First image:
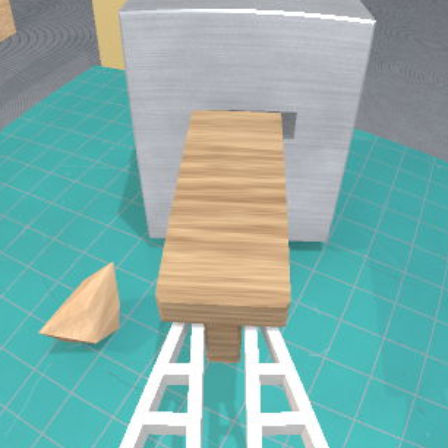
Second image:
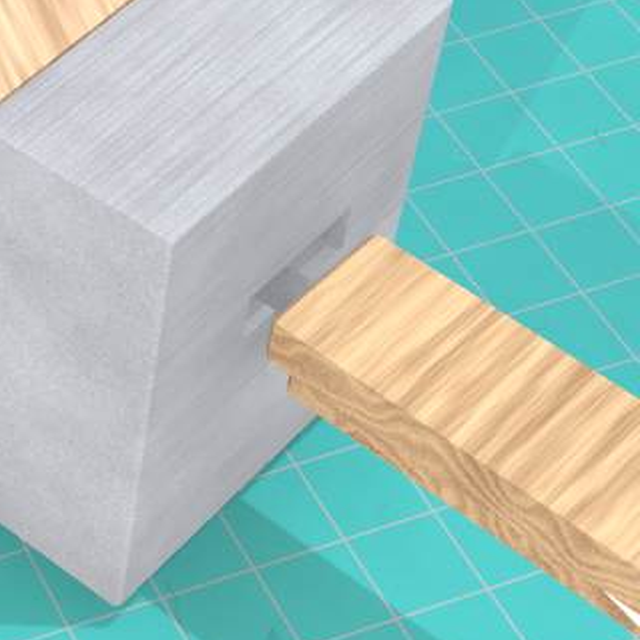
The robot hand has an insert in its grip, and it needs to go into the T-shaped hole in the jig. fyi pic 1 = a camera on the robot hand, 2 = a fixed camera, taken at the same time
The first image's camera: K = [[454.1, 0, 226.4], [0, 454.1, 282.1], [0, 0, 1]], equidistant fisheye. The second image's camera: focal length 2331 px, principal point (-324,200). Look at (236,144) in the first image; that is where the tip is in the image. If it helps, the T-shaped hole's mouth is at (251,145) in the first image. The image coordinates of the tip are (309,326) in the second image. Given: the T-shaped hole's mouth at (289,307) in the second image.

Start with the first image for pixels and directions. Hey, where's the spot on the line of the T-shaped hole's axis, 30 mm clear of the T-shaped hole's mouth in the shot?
(252,191)
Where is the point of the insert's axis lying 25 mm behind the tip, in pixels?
(233,184)
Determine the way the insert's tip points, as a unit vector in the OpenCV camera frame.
[0.06, -0.80, 0.60]
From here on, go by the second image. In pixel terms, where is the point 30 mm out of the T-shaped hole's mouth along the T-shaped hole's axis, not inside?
(411,383)
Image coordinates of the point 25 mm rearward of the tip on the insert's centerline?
(411,394)
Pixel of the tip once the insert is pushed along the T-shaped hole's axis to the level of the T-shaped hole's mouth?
(275,305)
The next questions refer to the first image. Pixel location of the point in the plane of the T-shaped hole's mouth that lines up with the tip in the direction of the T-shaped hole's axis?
(236,133)
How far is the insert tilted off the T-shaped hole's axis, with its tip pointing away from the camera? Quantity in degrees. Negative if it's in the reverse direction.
-1
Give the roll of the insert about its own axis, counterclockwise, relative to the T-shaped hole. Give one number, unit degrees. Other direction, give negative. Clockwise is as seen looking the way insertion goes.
1
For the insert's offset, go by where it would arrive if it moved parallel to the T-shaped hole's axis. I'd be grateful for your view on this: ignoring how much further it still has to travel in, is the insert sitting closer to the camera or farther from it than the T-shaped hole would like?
closer
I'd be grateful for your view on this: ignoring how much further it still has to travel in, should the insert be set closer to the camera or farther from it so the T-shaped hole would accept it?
farther
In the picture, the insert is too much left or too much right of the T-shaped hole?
Too much left
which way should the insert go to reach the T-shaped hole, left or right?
right
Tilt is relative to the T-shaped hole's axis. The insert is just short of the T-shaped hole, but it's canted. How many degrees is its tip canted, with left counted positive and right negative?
-2°
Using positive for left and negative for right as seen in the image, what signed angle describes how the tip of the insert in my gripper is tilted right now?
-2°
